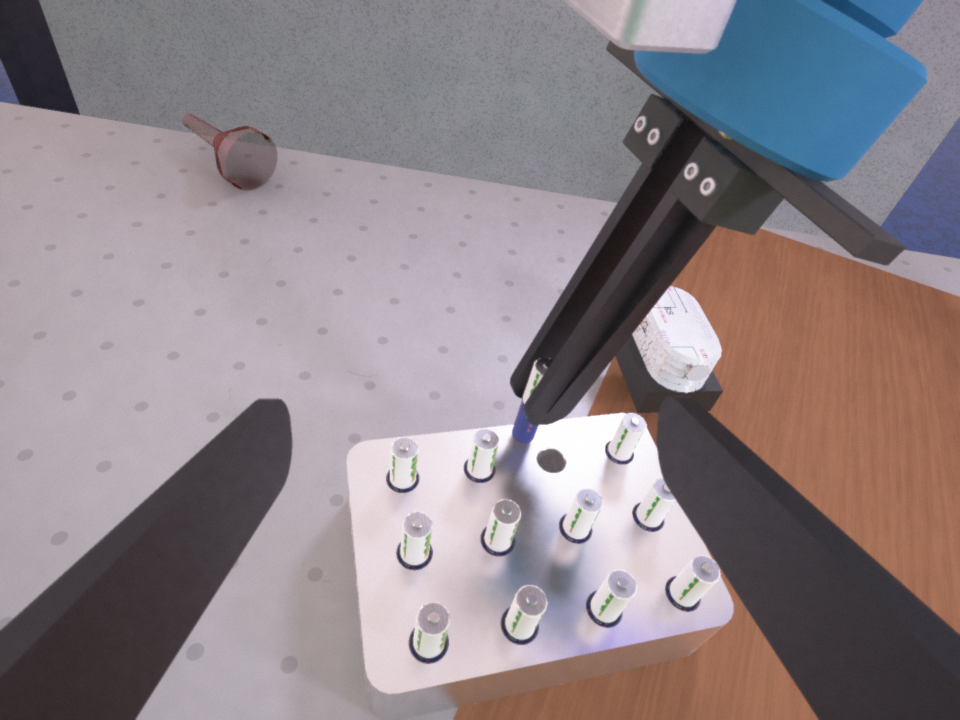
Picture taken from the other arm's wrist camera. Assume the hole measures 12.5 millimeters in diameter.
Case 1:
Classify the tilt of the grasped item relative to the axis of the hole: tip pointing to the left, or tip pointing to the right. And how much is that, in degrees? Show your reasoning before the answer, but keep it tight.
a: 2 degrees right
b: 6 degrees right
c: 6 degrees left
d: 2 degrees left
Tip at (523, 434)
30 mm back along its center line: (538, 390)
If it were straight, that would be at (536, 390)
The difference has a component of 2.5 px to the right
At about 2.49 px/mm, that's 2.5 / 2.49 = 1.0 mm
Its top leans asin(1.0 / 30) = 2° that way, so its tip points to the left
So: d
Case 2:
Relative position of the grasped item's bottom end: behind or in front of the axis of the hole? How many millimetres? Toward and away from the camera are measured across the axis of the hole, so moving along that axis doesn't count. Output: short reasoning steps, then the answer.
Tip at (523, 434), hole at (551, 460)
Gap along the axis ≈ 1.8 mm
Pushed straight in, it lands at (522, 436)
Its miss has a component of 12.4 px away from the viewer
Scale that way ≈ 1.83 px/mm
Offset = 12.4 / 1.83 = 6.8 mm
So: 6.8 mm behind
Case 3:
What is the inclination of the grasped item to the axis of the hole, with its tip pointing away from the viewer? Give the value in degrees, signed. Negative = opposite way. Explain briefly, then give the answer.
Tip at (523, 434)
30 mm back along its center line: (538, 390)
If it were straight, that would be at (536, 390)
The difference has a component of 0.6 px away from the viewer
At about 1.83 px/mm, that's 0.6 / 1.83 = 0.3 mm
Its top leans asin(0.3 / 30) = 1° that way, so its tip points toward the viewer
So: -1
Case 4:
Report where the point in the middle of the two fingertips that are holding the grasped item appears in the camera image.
(531, 407)
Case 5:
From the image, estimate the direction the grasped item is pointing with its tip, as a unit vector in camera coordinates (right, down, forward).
[-0.16, 0.68, 0.72]
